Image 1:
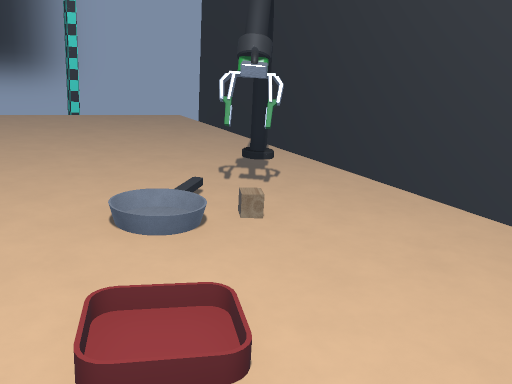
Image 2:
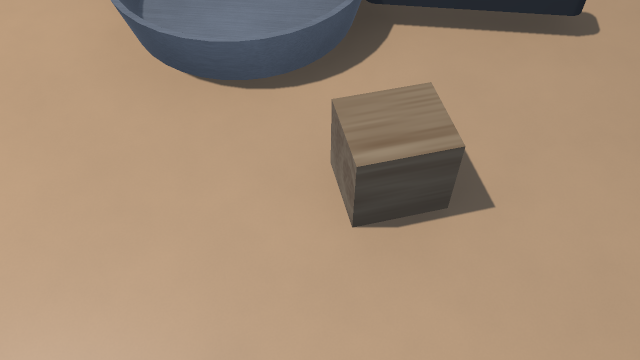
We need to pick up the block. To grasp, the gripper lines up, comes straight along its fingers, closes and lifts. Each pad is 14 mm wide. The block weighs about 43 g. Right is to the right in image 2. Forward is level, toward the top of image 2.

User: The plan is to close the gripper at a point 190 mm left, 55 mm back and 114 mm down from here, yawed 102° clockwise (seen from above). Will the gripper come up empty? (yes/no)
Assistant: yes
